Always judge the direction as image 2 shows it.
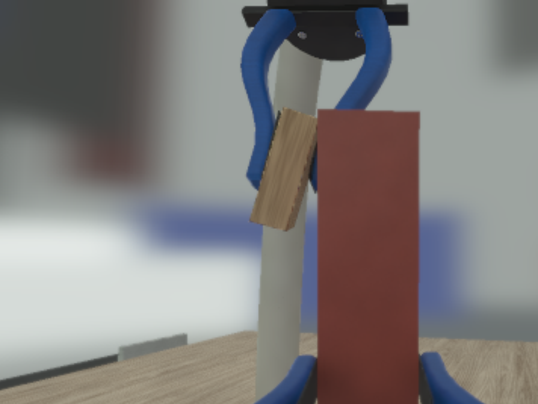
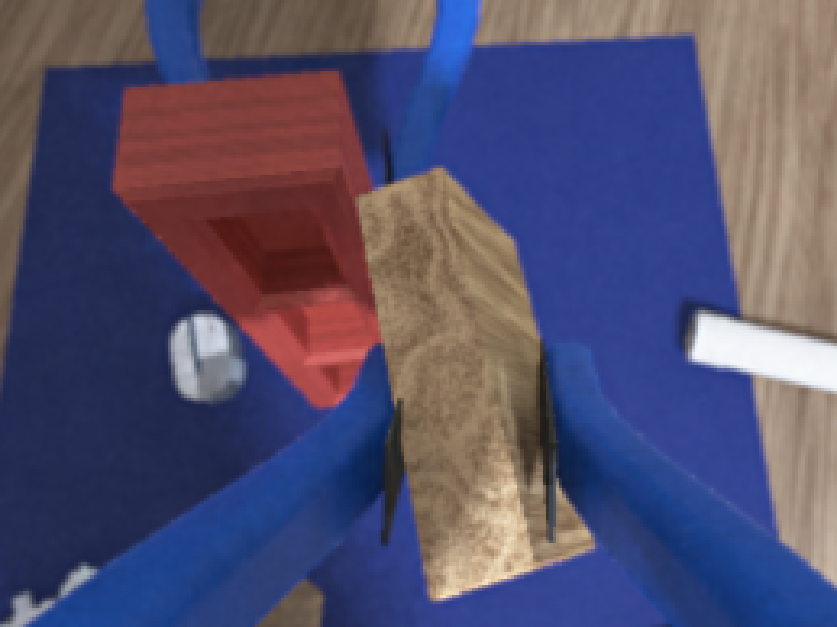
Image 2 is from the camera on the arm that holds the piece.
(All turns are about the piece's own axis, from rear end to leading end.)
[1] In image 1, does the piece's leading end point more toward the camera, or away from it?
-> toward
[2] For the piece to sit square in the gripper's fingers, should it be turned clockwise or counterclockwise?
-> clockwise
